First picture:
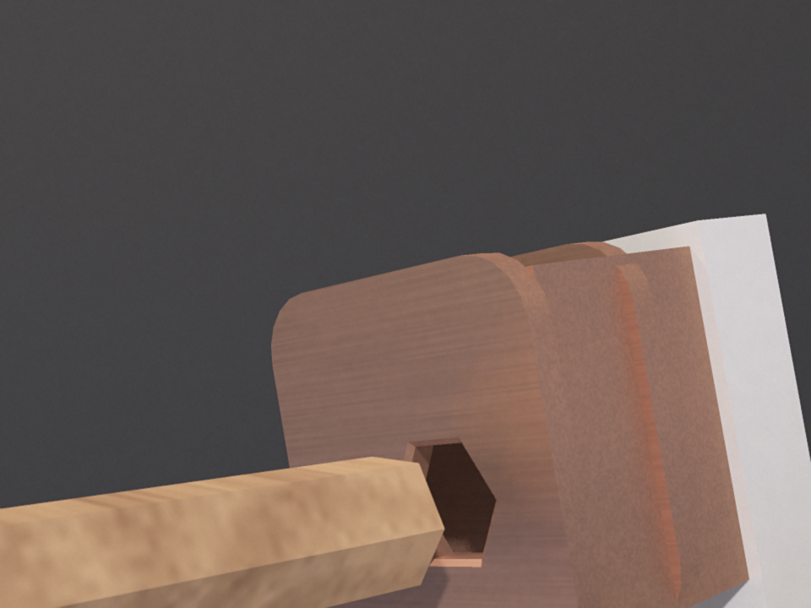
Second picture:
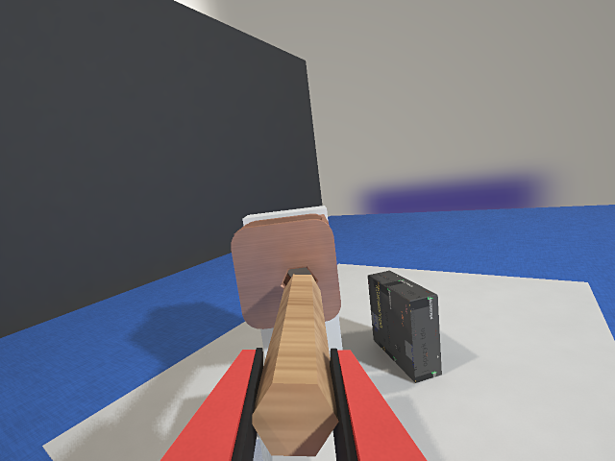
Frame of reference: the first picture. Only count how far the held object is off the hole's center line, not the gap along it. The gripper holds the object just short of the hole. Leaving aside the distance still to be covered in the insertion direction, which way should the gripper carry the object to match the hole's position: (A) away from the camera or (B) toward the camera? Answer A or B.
A

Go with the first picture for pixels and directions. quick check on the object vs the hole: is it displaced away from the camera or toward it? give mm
toward the camera, 1.7 mm

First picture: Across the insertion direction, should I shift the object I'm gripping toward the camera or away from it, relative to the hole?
I should shift it away from the camera.

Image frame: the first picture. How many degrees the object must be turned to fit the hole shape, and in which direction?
8.3° counterclockwise

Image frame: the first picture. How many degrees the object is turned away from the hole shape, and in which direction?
8.3° clockwise

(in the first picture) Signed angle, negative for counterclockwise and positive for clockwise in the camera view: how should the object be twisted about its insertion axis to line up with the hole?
-8.3°

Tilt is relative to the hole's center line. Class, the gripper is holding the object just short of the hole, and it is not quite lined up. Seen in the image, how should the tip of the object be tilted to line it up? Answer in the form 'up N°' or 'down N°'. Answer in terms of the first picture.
up 4.4°

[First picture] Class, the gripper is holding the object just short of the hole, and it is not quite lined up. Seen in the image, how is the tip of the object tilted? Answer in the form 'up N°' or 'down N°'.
down 4.4°
